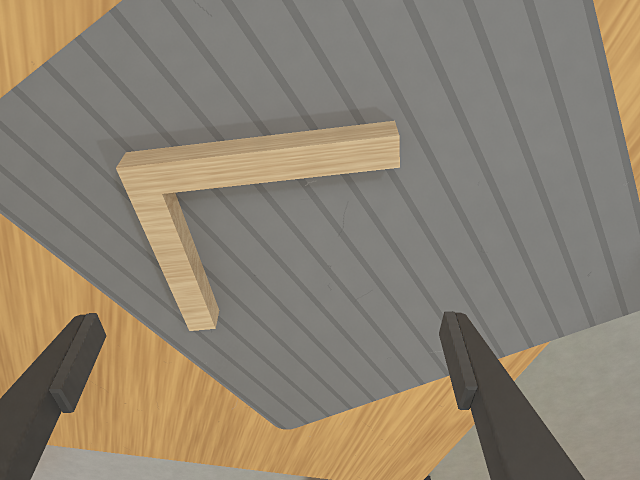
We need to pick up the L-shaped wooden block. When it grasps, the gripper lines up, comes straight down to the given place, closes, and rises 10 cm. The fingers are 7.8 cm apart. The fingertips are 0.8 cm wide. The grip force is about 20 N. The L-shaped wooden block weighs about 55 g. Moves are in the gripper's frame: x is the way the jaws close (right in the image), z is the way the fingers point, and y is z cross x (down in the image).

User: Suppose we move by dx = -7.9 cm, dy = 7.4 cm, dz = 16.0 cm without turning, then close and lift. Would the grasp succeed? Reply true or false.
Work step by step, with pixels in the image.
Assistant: Open fingertips: (98, 198) and (231, 198)
Their height above the table: 1.0 cm
Way in: clear.
The fingers overlap it by 0.8 cm from their tips.
Width at the pads: 2.0 cm
Once gripped, the pads press on it about 5° from head-on.
Weight: about 55 g
Center of mass: (222, 207), 4.0 cm horizontally from the middle of where it's gripped
The pads can hold that.
Answer: true

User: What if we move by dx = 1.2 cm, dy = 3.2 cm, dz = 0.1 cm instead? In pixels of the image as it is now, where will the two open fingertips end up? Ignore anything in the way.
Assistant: (182, 398) and (465, 396)

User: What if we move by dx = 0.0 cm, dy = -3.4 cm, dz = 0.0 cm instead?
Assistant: (50, 202) and (470, 200)

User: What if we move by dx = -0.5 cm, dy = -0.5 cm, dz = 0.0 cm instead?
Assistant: (73, 309) and (421, 307)

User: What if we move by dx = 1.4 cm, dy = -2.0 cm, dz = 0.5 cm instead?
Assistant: (152, 240) and (517, 239)

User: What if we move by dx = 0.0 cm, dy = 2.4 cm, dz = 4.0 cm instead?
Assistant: (165, 278) and (403, 277)

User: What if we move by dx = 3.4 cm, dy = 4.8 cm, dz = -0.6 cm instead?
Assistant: (262, 450) and (534, 448)
